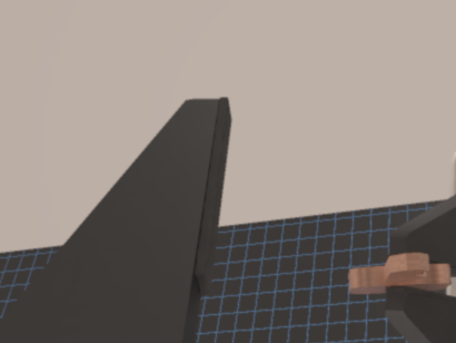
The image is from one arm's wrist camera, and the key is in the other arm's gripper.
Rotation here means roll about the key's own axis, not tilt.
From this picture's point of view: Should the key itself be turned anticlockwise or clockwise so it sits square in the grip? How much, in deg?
6° clockwise
